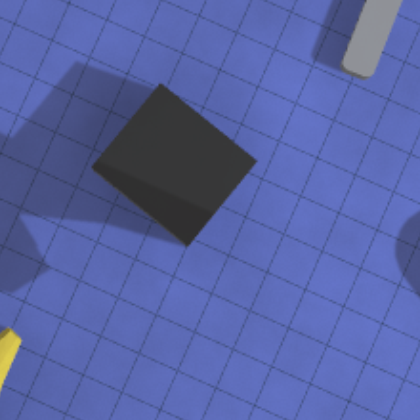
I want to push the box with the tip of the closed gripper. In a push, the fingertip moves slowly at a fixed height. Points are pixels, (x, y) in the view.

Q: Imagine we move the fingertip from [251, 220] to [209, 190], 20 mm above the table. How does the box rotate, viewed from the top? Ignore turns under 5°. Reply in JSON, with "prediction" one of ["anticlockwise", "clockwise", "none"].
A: {"prediction": "none"}
